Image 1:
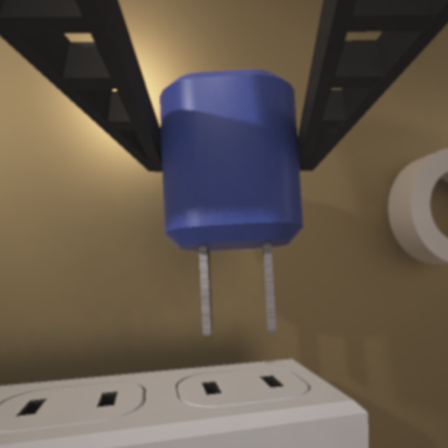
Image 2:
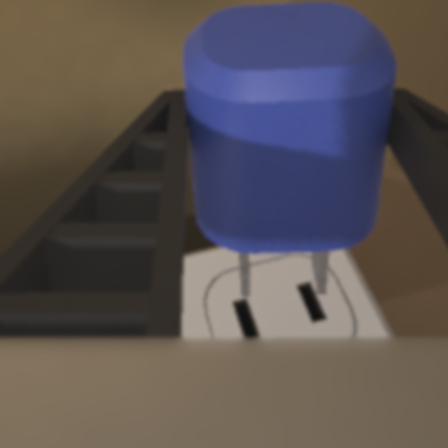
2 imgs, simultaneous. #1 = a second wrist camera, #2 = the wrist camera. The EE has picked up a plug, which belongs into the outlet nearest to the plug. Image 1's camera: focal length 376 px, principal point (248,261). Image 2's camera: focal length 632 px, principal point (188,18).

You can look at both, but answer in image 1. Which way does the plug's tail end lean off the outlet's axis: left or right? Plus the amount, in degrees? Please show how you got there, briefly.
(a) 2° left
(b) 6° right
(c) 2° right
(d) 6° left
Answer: Tip at (240,332)
50 mm back along its center line: (227,93)
If it were straight, that would be at (234,85)
The difference has a component of 7.0 px left
At about 4.84 px/mm, that's 7.0 / 4.84 = 1.4 mm
Its tail end leans asin(1.4 / 50) = 2° that way, so its tip points right
So: a

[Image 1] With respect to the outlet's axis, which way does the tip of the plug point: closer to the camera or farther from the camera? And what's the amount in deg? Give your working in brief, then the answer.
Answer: If it were straight, the plug would be seen about 79° from end-on
It's seen about 83° from end-on
Its tail end leans 83 - 79 = 4° farther from the camera, so its tip points closer to the camera
So: 4° closer

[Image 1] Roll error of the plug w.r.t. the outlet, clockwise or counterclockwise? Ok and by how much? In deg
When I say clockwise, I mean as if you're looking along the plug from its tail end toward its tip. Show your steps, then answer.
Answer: Across its tip, its midline runs from (204,334) to (275,330)
Matched to the outlet, that would run from (205,335) to (273,329)
So it's rolled about 15° clockwise
So: 15° clockwise
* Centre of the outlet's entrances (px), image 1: (242,384)
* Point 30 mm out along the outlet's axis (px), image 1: (238,237)
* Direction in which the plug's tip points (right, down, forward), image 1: [0.05, 1.00, -0.07]
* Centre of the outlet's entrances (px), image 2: (278,310)
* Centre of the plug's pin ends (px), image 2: (281,280)
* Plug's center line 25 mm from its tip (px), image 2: (283,174)
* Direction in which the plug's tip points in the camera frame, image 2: [0.06, 0.85, 0.52]
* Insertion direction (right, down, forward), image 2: [0.03, 0.82, 0.57]
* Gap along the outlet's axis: 10.7 mm
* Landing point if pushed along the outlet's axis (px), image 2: (278,314)
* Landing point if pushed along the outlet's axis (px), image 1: (241,385)

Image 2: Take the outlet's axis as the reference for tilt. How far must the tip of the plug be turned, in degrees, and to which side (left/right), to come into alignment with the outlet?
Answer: 2 degrees, left

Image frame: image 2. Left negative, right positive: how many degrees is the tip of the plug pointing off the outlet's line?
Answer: 2°

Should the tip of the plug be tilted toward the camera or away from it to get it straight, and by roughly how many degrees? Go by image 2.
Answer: Away from the camera, 3°

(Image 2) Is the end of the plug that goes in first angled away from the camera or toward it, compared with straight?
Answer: toward
